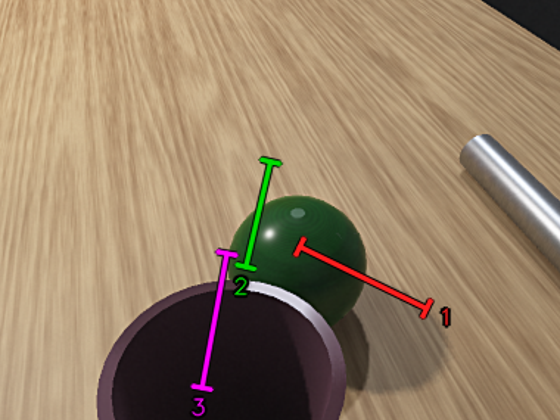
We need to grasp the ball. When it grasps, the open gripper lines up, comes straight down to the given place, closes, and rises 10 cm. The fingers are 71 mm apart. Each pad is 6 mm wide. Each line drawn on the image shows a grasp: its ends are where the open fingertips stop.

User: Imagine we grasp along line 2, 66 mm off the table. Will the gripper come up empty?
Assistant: Yes
